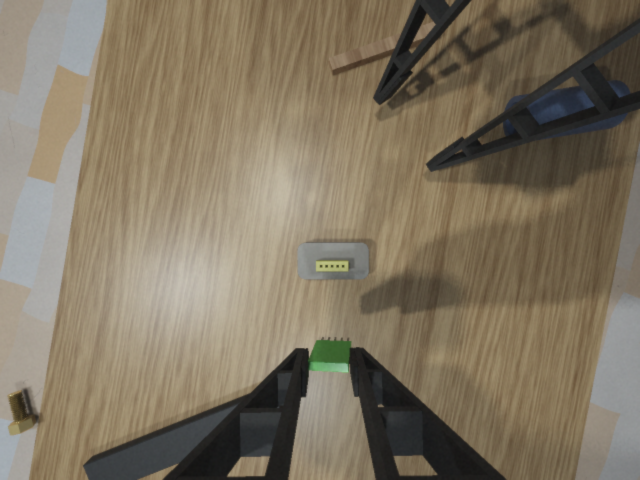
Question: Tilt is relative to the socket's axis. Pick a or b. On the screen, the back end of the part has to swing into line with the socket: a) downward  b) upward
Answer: b
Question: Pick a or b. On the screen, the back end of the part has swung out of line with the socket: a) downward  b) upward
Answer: a
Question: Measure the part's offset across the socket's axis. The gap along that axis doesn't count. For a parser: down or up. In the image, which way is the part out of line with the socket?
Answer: down
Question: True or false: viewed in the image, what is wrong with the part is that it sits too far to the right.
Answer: True
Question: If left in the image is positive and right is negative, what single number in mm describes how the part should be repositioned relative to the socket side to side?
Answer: +1 mm
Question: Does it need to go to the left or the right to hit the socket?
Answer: left
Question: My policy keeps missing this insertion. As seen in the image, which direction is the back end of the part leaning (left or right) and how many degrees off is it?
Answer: Left, 8.1 degrees
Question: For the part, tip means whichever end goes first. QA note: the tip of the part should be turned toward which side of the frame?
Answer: Left
